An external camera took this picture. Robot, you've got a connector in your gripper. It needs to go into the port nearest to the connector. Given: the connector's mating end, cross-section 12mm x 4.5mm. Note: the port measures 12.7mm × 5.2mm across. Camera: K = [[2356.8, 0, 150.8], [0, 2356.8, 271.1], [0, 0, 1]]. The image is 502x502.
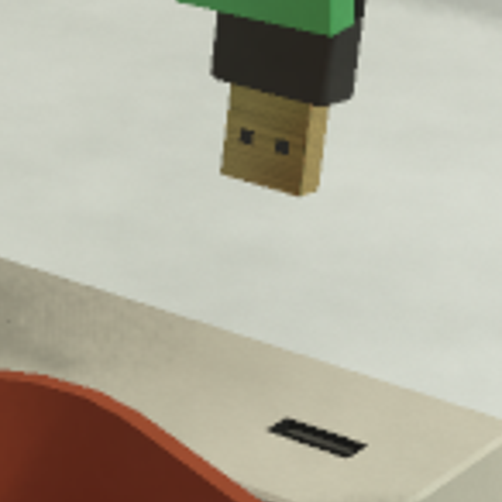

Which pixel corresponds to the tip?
x=268, y=183
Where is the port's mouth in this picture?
x=316, y=437
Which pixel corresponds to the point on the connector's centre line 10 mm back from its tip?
x=278, y=105
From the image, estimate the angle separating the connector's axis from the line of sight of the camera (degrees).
74.8
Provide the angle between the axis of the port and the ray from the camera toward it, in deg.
64.0
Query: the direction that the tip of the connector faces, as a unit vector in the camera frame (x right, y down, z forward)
[-0.10, 0.95, 0.30]
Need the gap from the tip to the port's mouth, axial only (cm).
3.43
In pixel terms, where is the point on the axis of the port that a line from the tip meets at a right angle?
x=333, y=188
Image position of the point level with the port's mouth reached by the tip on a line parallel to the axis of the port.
x=255, y=432
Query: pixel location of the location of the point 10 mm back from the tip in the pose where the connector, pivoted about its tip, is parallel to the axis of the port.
x=273, y=106
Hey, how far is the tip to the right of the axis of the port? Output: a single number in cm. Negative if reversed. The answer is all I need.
-0.80
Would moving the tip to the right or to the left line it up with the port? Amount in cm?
0.80 cm right
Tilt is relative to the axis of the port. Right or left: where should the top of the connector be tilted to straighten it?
left
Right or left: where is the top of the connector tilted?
right
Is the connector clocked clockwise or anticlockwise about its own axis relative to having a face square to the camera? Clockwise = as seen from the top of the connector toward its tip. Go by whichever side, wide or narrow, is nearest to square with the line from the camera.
clockwise
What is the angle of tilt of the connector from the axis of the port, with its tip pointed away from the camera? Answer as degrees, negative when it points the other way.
-4.8
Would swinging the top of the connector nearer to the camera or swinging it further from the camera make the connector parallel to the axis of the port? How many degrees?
4.8° nearer
